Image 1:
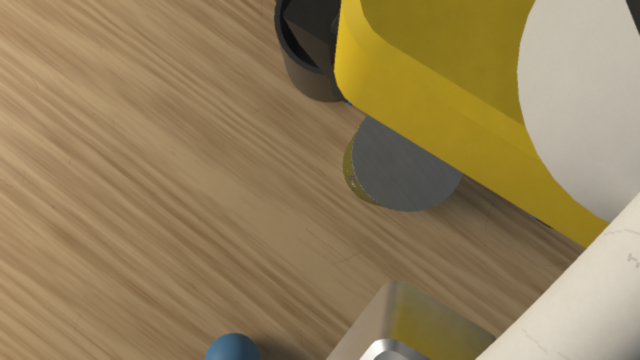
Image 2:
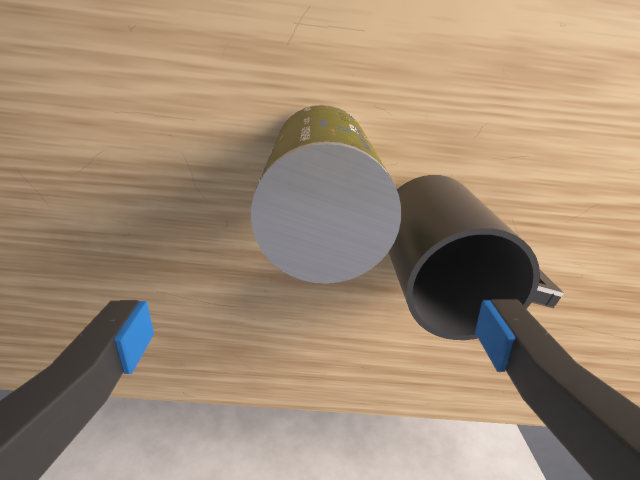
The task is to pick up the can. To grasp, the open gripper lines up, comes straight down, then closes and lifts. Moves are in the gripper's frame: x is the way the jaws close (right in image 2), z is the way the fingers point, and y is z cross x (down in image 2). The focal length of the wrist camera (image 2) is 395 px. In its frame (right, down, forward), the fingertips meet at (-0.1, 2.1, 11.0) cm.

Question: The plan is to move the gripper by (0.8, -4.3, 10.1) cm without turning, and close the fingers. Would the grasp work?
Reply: No
